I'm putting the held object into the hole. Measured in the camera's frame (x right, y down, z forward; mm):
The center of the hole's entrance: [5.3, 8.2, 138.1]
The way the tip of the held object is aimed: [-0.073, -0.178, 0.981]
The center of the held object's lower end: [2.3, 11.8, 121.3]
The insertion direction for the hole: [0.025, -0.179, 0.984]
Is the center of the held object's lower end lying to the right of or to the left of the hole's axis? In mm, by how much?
left, 2.6 mm
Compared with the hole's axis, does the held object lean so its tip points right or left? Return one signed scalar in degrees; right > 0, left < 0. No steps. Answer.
-6
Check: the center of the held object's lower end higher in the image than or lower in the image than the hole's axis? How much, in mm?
lower, 0.6 mm
